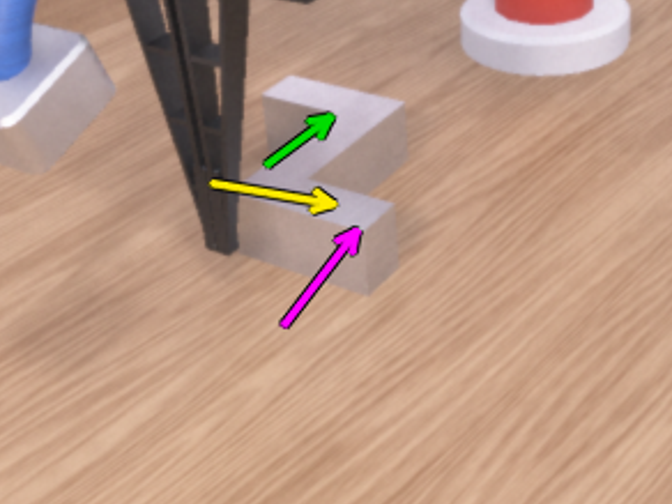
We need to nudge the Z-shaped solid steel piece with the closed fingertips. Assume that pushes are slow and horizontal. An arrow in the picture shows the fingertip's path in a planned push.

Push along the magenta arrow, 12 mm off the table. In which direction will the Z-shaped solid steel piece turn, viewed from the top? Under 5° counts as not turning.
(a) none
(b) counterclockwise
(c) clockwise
b

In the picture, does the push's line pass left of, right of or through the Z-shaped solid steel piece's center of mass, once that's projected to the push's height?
Right of it

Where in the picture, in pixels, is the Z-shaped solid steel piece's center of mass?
[325, 174]

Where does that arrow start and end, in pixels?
From [284, 324] to [356, 231]
